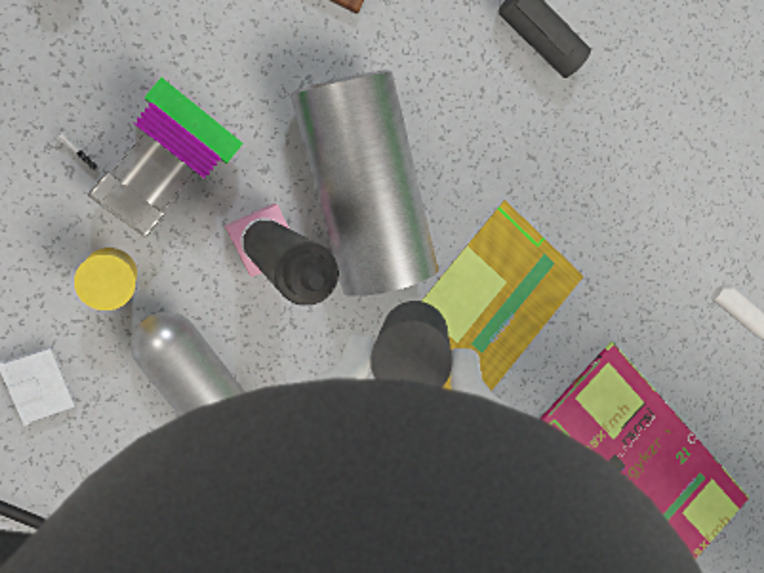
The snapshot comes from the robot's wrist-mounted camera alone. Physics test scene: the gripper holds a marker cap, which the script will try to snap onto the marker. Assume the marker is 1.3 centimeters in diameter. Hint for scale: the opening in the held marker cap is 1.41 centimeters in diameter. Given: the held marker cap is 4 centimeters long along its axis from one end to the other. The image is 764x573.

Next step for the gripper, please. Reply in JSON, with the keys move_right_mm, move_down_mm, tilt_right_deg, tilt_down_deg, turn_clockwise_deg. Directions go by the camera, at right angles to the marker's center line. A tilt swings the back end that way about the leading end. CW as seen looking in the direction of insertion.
{"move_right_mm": -22.4, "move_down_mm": -12.5, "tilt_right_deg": 17, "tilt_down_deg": 4, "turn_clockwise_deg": 0}
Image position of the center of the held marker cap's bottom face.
(415, 333)
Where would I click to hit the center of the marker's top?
(316, 281)
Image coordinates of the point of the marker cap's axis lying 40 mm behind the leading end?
(411, 361)
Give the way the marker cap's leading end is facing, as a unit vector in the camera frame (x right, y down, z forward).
[-0.02, -0.11, 0.99]
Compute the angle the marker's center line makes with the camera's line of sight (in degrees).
12 degrees
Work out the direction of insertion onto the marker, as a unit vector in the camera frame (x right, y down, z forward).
[-0.32, -0.16, 0.93]
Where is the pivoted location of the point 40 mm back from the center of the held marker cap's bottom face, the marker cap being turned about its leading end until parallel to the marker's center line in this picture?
(469, 370)
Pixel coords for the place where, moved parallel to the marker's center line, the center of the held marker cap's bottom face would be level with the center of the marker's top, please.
(401, 324)
